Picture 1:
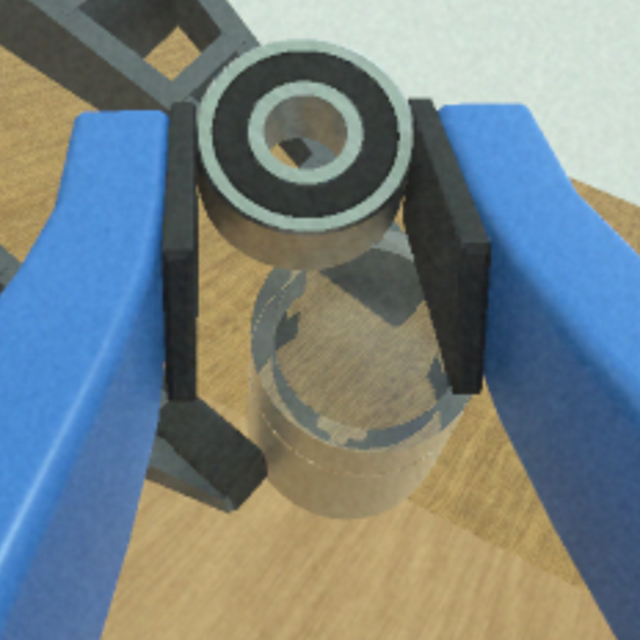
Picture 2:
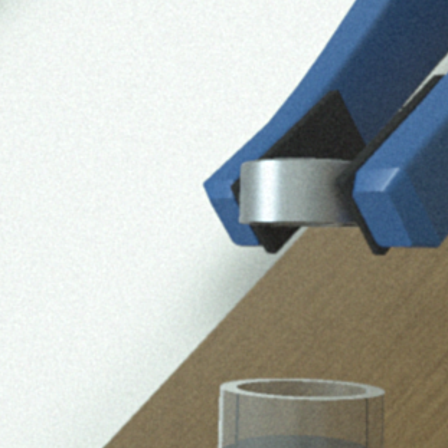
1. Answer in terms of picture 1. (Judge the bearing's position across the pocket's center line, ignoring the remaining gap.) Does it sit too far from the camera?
Yes.
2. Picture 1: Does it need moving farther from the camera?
No.
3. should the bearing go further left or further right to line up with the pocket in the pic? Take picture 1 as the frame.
further right
